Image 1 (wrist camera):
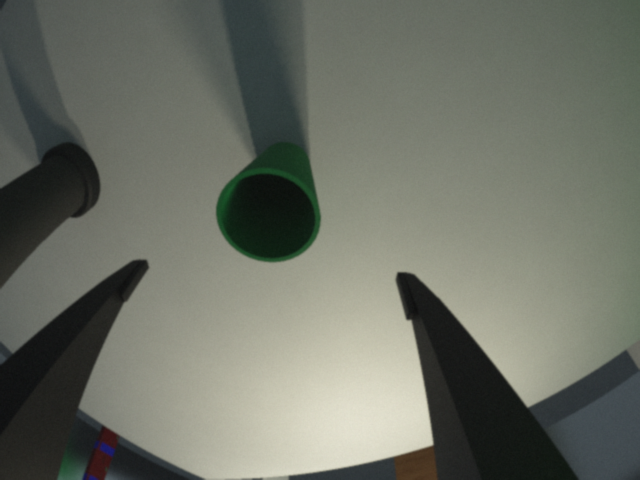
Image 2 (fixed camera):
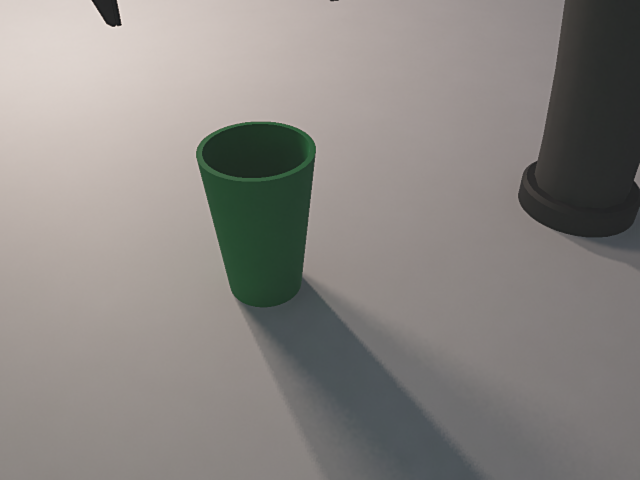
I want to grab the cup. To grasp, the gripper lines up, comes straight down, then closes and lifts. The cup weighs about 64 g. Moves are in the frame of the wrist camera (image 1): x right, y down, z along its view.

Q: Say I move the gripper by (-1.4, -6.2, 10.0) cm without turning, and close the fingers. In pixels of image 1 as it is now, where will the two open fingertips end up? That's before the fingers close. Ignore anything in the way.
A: (205, 166) and (340, 168)

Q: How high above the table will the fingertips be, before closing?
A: 7.6 cm

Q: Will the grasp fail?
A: Yes.

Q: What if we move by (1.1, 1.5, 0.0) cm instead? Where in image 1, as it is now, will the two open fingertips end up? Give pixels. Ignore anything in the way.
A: (174, 301) and (423, 313)

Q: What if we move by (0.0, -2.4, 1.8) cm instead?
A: (168, 208) and (386, 215)
